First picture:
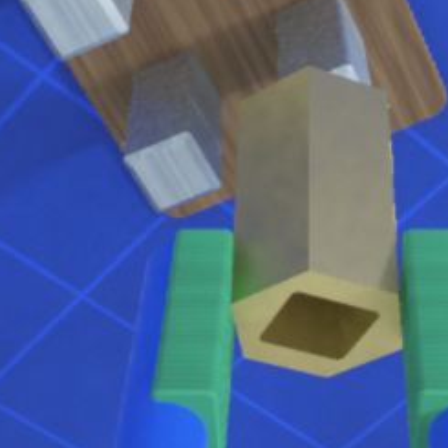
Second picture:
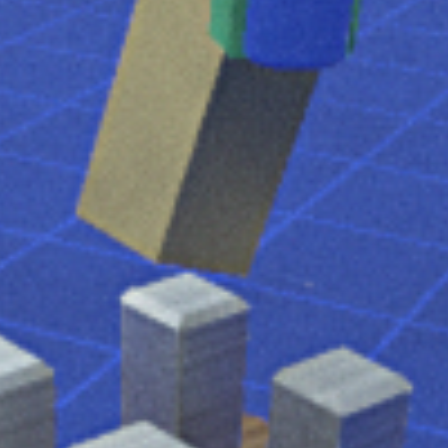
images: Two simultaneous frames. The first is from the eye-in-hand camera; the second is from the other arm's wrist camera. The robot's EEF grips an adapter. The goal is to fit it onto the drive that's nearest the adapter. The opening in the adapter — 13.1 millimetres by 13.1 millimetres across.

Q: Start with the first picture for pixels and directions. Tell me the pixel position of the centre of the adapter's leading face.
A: (317, 124)
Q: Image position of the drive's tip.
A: (330, 112)
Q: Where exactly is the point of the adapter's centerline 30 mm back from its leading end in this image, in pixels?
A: (318, 278)
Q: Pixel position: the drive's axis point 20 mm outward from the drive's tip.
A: (339, 179)
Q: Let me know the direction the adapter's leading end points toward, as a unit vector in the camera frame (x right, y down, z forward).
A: [-0.01, -0.78, 0.62]
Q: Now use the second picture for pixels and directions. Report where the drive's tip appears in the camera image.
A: (185, 293)
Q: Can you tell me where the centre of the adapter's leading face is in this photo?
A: (167, 231)
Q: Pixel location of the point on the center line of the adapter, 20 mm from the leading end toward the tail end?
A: (217, 77)
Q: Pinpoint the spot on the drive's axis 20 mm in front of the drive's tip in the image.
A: (191, 142)
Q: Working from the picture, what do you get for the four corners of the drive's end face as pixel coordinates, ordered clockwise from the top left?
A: (129, 289), (189, 271), (241, 296), (182, 316)
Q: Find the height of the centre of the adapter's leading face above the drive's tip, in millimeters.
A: 9.8 mm
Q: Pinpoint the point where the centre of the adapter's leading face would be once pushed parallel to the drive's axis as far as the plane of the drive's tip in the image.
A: (165, 304)
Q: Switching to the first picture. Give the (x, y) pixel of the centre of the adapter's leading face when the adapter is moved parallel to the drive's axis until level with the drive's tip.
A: (313, 93)
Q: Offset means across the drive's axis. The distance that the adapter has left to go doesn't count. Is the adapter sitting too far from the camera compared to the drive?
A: No
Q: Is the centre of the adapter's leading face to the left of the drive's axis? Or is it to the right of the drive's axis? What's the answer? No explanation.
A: Left
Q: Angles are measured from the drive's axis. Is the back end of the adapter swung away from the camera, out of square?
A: Yes
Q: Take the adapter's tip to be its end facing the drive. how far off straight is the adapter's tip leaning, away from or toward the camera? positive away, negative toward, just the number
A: -15°
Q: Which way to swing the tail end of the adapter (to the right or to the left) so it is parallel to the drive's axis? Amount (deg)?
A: Right, 5°
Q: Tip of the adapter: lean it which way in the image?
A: Left
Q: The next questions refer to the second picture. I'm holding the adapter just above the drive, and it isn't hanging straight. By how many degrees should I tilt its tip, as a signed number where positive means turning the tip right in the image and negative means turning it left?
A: 16°
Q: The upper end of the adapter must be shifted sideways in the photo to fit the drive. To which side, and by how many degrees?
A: Left, 16°
